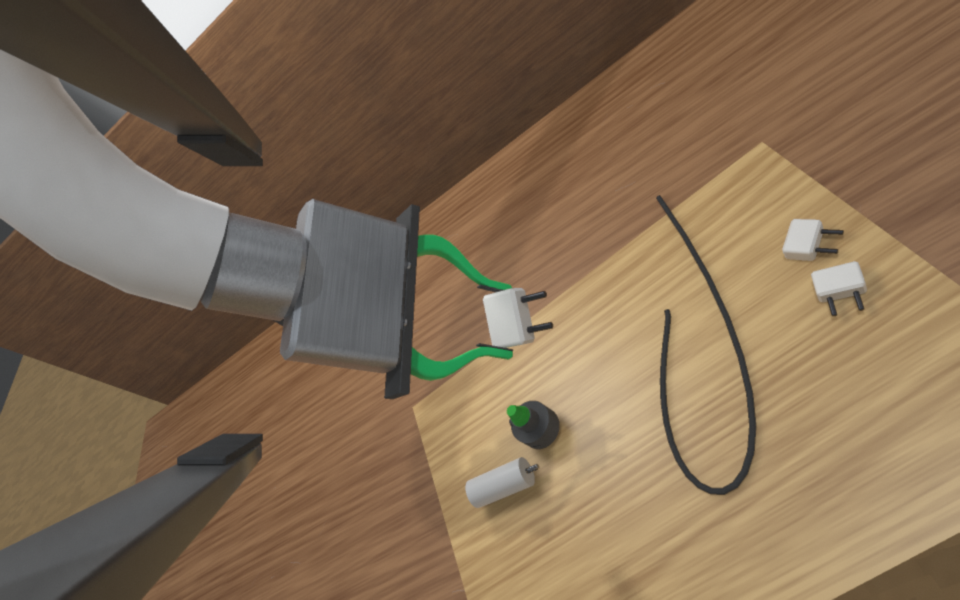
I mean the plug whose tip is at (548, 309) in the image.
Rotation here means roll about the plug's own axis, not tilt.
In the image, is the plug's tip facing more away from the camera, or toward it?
toward
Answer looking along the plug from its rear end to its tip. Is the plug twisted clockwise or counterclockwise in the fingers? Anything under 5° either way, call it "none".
clockwise
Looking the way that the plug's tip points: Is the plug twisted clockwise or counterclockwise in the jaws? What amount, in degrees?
19° clockwise
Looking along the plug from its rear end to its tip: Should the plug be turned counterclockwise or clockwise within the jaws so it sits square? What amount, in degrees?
19° counterclockwise
